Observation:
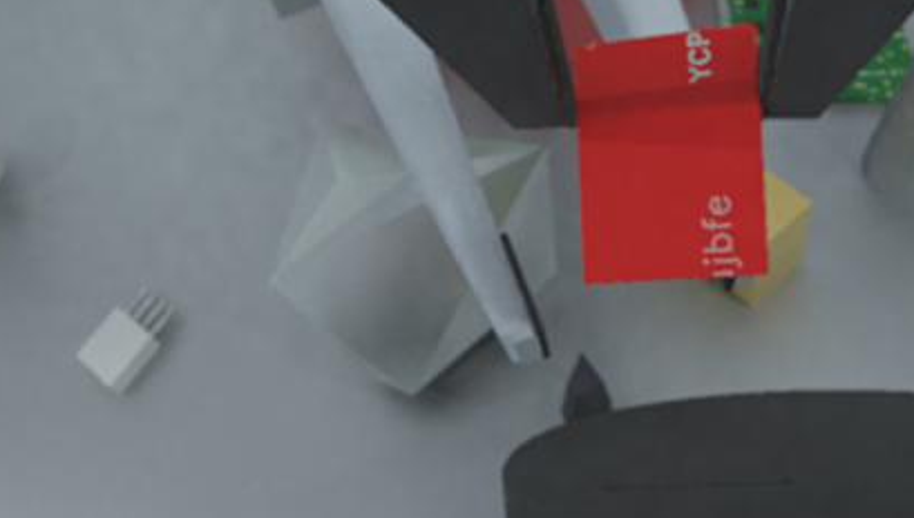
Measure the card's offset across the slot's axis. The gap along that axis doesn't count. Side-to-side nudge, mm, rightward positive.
1.9 mm
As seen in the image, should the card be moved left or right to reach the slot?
Right
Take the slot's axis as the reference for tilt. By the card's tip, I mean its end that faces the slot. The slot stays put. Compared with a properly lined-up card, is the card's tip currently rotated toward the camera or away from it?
The tip is rotated 4° toward the camera.
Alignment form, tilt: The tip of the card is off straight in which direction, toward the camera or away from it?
The tip is off straight by 4° toward the camera.
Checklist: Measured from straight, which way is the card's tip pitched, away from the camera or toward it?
The tip is pitched 4° toward the camera.
